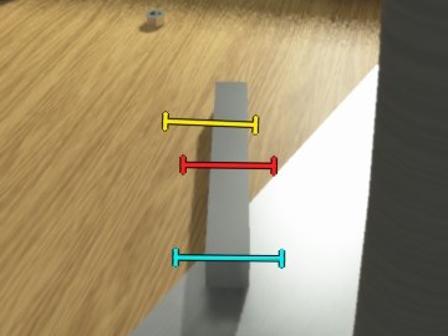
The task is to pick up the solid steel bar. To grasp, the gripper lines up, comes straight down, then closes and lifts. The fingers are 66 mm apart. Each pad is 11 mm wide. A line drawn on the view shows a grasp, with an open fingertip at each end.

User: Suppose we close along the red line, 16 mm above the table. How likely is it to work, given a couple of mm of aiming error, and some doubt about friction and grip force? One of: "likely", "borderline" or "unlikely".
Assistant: likely
